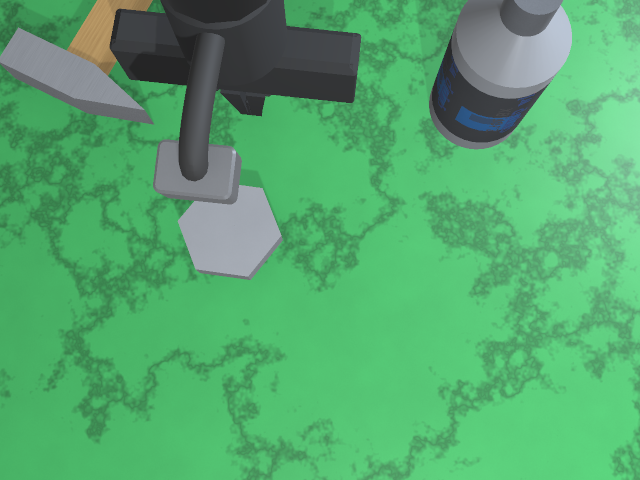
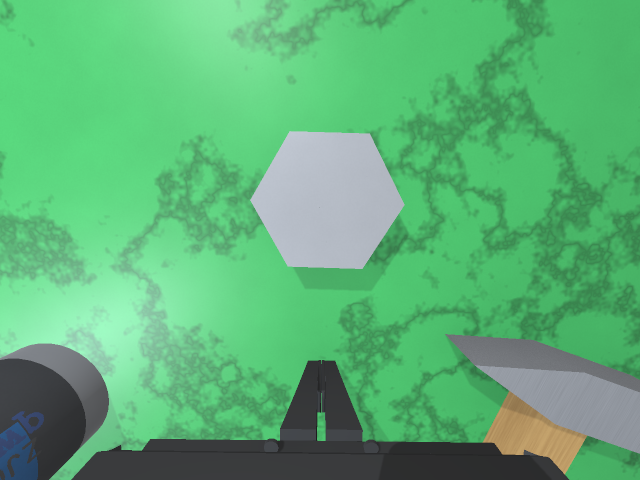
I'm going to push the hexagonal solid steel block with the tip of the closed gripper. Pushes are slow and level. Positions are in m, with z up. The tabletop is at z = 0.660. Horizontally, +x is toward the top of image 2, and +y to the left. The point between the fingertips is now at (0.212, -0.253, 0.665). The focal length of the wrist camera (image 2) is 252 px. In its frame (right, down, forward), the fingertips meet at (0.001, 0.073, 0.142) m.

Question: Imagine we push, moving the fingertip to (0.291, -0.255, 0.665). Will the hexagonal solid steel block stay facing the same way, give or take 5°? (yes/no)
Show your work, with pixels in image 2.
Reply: The push goes from (321, 369) to (325, 230).
In image 2, it goes mostly up.
The center of mass is at (326, 202).
The push's line passes through the center of mass.
Pushing up, through the center of mass, slides it with almost no turn.
Answer: yes
